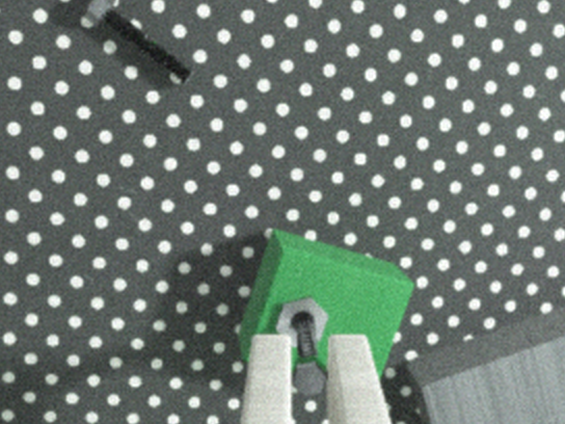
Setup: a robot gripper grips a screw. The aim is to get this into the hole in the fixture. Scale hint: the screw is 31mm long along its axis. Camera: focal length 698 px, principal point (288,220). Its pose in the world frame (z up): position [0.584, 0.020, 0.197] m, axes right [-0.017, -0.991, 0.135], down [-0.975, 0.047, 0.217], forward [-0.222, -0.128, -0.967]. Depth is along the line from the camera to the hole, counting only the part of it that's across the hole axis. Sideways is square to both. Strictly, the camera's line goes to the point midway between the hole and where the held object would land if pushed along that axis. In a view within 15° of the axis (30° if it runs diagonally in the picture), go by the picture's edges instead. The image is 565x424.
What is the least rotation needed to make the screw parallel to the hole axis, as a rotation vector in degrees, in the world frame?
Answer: [8, 0, 0]
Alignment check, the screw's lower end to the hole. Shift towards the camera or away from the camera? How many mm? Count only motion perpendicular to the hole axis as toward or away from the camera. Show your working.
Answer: Tip at (306,329), hole at (302,322)
Gap along the axis ≈ 0.5 mm
Pushed straight in, it lands at (305,328)
Its miss has a component of 6.7 px away from the camera
Scale that way ≈ 3.48 px/mm
Offset = 6.7 / 3.48 = 1.9 mm
=> towards, 1.9 mm
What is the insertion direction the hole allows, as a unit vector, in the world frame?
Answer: [0.00, 0.00, -1.00]
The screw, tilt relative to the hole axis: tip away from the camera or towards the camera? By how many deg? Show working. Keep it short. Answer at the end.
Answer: Tip at (306,329)
30 mm back along its center line: (309,378)
If it were straight, that would be at (327,378)
The difference has a component of 6.2 px towards the camera
At about 4.03 px/mm, that's 6.2 / 4.03 = 1.5 mm
Its back end leans asin(1.5 / 30) = 3° that way, so its tip points away from the camera
=> away, 3°
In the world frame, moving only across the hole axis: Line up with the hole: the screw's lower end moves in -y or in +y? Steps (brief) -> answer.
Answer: Move right ≈ -0.2 mm, along [0.36, -0.93, 0.00]
Move away from the camera ≈ -1.9 mm, along [-0.93, -0.36, 0.00]
y: -0.2 × -0.93 + -1.9 × -0.36 = 0.9 mm
=> +y
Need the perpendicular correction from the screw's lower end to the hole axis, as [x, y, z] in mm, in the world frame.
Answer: [1.7, 0.9, 0.0]
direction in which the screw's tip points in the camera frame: [0.00, -0.22, 0.98]
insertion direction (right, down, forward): [-0.13, -0.22, 0.97]
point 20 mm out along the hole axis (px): (315,352)
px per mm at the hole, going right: 3.7
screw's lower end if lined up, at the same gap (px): (302,323)
